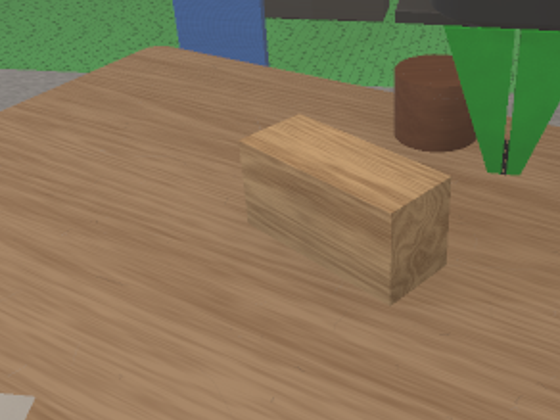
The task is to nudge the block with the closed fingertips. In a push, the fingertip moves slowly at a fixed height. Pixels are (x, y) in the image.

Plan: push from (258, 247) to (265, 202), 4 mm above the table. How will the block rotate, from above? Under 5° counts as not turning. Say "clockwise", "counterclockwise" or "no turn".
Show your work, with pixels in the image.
In the image, it goes mostly up.
The center of mass is at (341, 201). Projected to the push's height, it's at (342, 236).
The push's line passes left of the center of mass.
Pushing up, left of the center of mass, turns it clockwise.
Answer: clockwise
